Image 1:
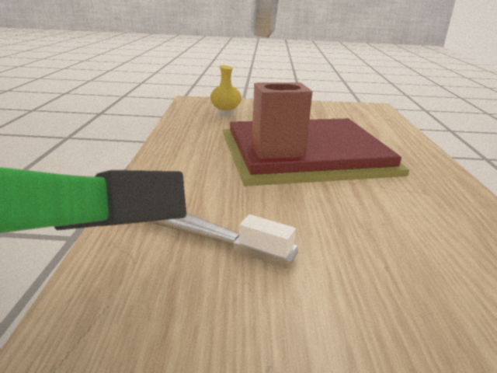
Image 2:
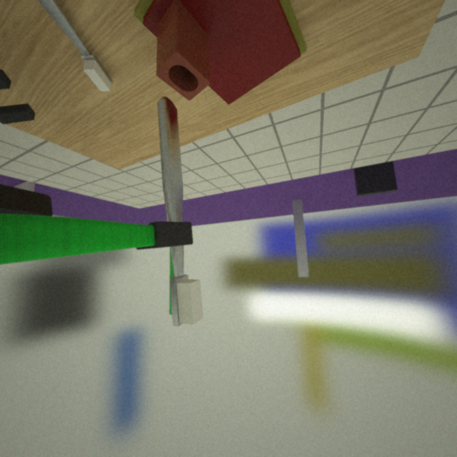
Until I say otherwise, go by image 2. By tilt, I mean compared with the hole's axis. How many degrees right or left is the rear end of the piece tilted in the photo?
4.1° right.
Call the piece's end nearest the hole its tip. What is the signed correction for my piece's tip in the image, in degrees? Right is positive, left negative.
4.1°
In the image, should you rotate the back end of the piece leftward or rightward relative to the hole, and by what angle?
Leftward, 4.1°
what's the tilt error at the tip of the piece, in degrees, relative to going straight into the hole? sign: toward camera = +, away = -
+2.7°
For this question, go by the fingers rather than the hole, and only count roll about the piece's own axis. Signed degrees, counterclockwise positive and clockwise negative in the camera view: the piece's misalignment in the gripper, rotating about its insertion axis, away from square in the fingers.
-12.0°
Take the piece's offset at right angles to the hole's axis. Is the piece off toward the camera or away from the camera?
toward the camera
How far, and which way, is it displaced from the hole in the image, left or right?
10.3 mm left
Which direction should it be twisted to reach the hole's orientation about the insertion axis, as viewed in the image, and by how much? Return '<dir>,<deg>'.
counterclockwise,12.0
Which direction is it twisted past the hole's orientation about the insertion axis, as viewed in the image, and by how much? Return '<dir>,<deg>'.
clockwise,12.0
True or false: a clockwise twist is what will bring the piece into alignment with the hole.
False
